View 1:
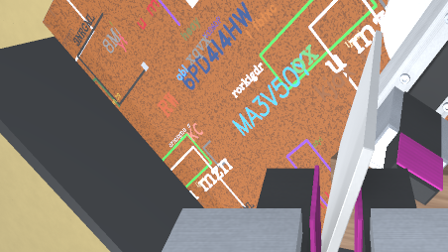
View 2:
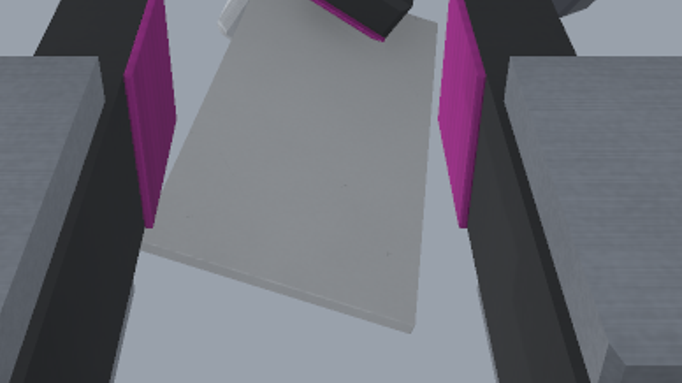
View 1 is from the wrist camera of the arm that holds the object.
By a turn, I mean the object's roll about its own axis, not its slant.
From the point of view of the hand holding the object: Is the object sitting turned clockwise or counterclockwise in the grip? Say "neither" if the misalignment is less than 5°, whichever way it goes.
Clockwise

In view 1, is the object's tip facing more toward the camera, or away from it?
Away
